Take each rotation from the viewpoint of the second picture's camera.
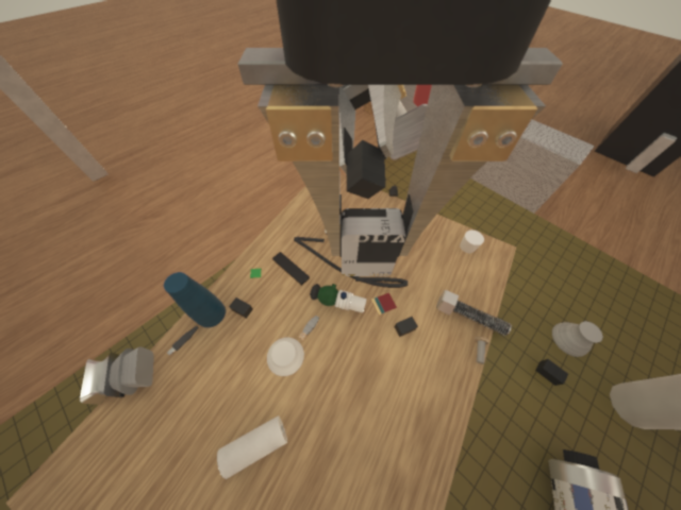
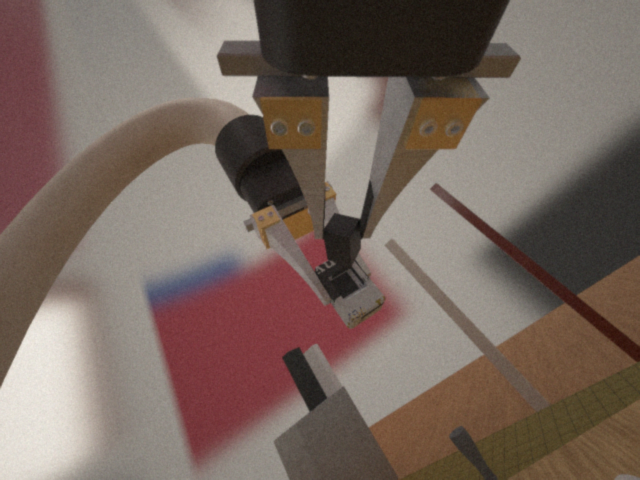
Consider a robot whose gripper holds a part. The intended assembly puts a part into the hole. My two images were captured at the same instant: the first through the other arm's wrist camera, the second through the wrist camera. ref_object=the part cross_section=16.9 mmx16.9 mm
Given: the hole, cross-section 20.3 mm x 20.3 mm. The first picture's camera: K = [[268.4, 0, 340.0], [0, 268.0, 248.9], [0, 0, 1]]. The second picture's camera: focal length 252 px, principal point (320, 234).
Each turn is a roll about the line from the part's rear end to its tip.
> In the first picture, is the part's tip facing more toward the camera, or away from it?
toward

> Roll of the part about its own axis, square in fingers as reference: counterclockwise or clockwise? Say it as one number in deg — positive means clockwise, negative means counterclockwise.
+28

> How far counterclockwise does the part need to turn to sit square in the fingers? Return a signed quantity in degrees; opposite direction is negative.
+28
